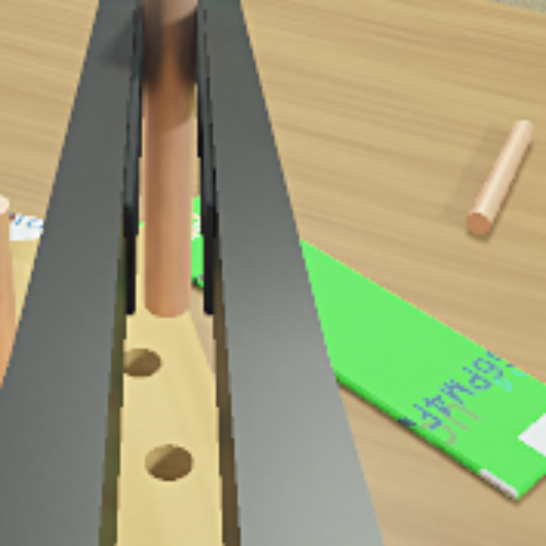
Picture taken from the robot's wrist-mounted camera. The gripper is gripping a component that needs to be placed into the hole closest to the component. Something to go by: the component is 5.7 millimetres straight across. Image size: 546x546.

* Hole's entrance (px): [168, 462]
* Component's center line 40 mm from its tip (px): [169, 14]
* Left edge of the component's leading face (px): [144, 302]
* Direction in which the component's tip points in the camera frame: [-0.01, 0.87, 0.49]
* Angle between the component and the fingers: 86.4 degrees
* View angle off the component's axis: 48.6 degrees
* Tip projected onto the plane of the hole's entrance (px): [167, 472]

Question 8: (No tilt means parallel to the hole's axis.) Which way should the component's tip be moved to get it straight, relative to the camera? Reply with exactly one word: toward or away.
toward

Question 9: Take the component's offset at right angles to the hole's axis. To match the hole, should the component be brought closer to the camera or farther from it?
Farther

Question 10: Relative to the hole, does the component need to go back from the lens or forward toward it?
Back from the lens, 1.8 mm.
